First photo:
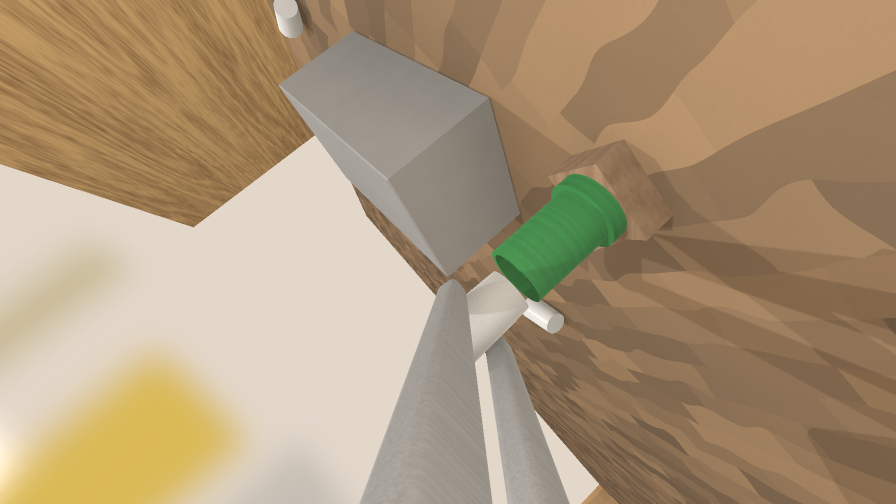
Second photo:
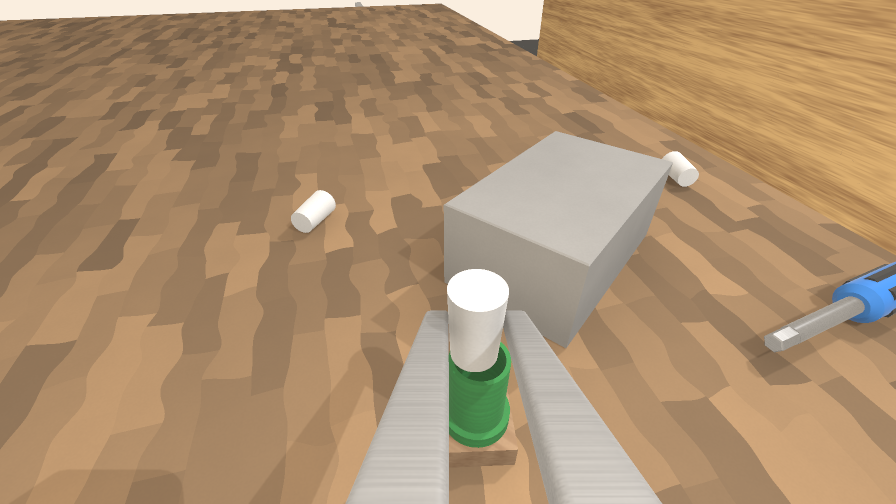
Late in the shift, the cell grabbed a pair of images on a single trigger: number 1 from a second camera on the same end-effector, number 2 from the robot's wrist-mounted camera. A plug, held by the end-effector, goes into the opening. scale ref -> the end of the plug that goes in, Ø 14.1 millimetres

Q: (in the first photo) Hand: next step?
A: Shift the plug 1.8 mm toward the top of the picture. Then push it straight in.
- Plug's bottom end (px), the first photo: [510, 290]
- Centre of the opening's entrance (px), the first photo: [515, 276]
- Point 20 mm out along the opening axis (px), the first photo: [458, 327]
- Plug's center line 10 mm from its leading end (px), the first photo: [482, 315]
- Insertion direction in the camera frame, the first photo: [0.75, -0.65, 0.15]
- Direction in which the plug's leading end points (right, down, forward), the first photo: [0.75, -0.65, 0.15]
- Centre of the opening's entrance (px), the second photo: [479, 358]
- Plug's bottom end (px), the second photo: [474, 352]
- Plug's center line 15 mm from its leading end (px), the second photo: [476, 314]
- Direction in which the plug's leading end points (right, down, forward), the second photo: [0.00, 0.78, 0.62]
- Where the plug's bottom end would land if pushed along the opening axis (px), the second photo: [473, 359]
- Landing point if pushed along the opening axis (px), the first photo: [519, 281]
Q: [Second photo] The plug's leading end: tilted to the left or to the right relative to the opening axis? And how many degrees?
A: 0.0°
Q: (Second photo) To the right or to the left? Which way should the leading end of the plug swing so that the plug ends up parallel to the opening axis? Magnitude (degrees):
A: 0.0°
